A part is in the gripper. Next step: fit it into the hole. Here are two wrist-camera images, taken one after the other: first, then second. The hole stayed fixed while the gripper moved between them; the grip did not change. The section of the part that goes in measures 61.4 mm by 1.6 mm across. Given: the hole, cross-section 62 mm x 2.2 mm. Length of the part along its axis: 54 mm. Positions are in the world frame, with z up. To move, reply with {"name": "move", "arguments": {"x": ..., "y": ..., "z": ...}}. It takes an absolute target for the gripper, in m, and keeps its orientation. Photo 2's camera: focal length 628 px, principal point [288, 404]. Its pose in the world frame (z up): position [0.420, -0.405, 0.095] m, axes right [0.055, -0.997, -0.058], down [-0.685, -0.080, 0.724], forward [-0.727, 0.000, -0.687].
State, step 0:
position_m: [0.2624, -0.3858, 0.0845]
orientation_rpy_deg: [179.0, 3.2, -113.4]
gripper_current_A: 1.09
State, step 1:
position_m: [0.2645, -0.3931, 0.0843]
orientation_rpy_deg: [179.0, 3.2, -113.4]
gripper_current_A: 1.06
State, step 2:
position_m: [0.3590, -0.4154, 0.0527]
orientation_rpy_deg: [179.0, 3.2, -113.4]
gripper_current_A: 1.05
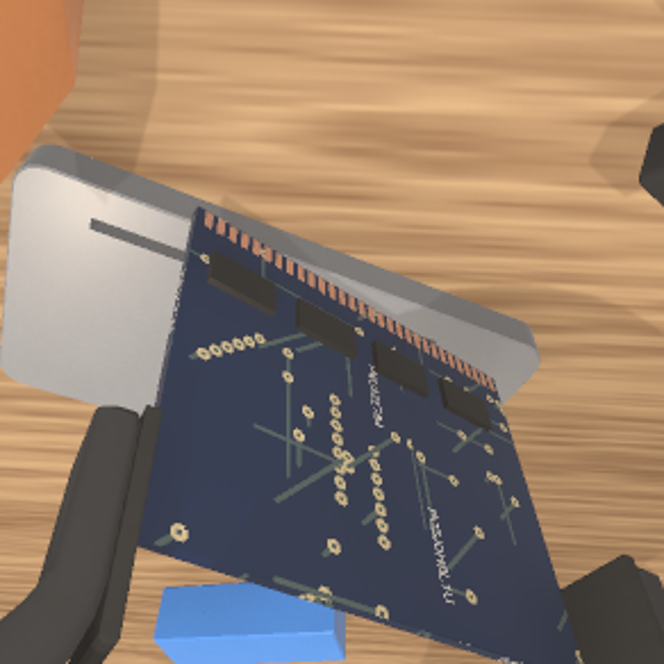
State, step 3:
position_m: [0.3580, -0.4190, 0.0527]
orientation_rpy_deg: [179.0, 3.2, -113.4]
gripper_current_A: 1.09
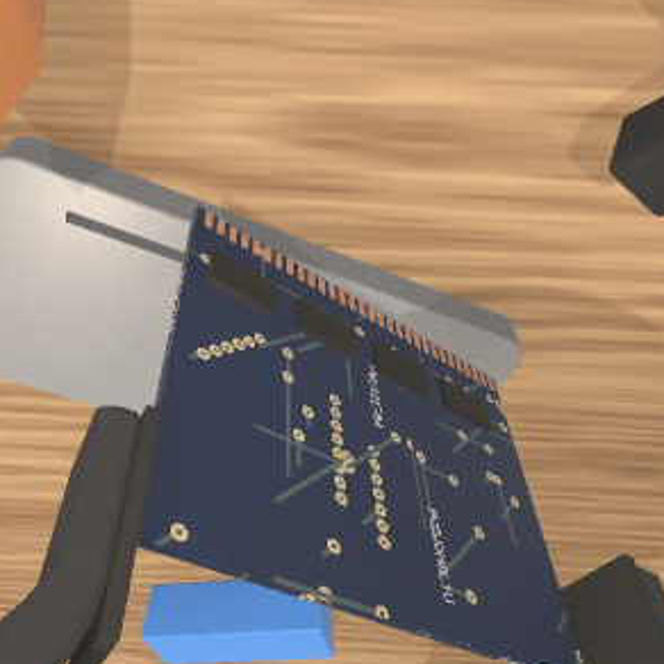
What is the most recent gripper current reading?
1.09 A
